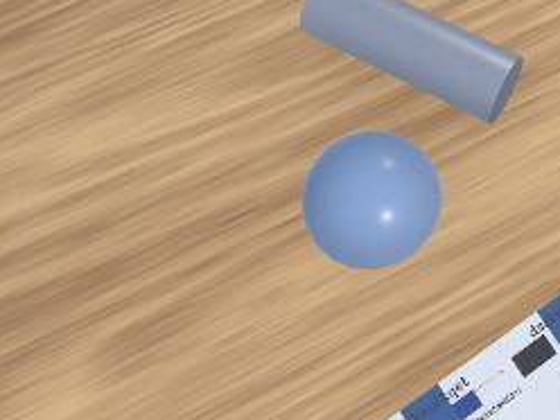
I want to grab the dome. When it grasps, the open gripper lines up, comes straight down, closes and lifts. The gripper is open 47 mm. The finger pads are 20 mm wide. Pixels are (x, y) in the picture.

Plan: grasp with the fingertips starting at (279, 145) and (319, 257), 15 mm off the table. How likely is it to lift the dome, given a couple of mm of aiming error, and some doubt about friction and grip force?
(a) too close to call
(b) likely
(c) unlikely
c
